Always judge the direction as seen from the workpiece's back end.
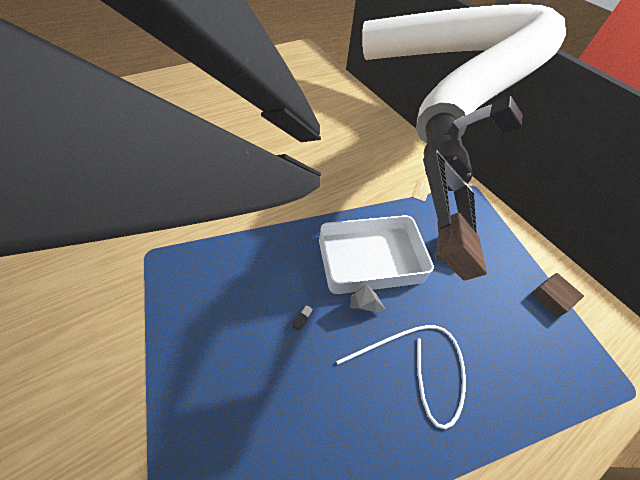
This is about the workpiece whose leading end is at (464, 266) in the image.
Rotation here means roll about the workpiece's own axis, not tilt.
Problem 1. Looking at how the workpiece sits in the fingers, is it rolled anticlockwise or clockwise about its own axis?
Anticlockwise
